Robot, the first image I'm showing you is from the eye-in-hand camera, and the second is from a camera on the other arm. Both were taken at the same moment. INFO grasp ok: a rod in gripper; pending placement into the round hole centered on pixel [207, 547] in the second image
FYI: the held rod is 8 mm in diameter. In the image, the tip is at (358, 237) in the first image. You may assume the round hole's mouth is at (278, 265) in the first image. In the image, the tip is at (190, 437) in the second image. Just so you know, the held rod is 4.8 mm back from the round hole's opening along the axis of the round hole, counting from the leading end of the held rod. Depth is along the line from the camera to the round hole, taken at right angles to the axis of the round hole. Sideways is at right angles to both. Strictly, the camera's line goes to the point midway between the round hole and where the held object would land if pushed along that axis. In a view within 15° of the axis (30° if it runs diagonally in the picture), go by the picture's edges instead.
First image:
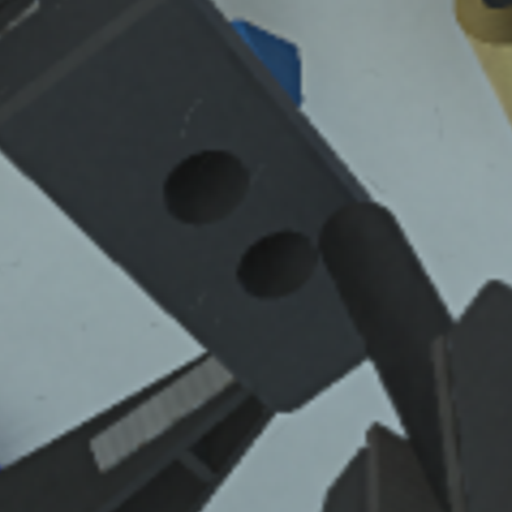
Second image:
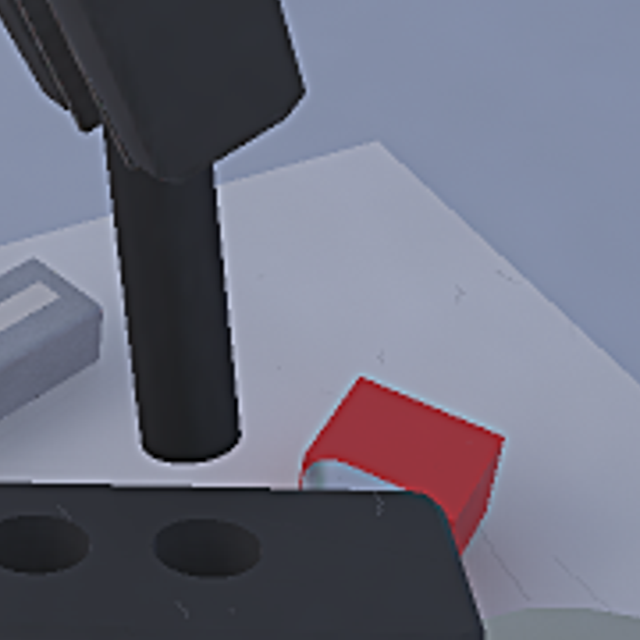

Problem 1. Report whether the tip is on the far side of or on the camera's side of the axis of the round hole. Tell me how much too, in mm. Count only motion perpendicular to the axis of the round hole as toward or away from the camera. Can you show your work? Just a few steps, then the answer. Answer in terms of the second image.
The second image: tip at (190, 437), round hole at (207, 547)
The first image: tip at (358, 237), round hole at (278, 265)
Let g be the gap along the axis, d the offset away from the second image's camera, and s the offset to the right in the second image
s ≈ -1.6 mm
In the second image it looks 8.4 mm out along the axis: 0.86 g + 0.52 d = 8.4
In the first image it looks 8.0 mm across the axis (right is positive): 0.99 d + 0.13 s = 8.0
Solving: g = 4.8 mm, d = 8.3 mm
Answer: 8.3 mm to the far side

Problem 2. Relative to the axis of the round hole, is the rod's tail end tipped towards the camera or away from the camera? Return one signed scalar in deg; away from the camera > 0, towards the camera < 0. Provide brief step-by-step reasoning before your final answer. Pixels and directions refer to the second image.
If it were straight, the rod would be seen about 62° from end-on
It's seen about 60° from end-on
Its tail end leans 62 - 60 = 2° towards the camera, so its tip points away from the camera
Answer: -2
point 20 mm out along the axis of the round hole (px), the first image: (350, 398)
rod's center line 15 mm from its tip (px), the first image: (405, 326)
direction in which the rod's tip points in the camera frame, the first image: [-0.25, -0.40, 0.88]
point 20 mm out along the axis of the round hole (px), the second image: (216, 304)
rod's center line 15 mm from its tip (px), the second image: (171, 265)
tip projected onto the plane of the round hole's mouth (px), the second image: (188, 491)
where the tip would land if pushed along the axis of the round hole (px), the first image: (341, 209)

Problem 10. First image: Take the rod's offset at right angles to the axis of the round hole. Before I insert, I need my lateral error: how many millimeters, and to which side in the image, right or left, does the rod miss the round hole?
8.1 mm, right

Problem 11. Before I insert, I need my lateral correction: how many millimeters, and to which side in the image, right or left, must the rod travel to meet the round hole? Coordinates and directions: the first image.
8.1 mm, left

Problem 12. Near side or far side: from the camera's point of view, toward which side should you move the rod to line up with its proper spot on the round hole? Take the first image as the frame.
Far side

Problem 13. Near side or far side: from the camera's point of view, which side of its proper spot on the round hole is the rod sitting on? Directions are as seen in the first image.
Near side
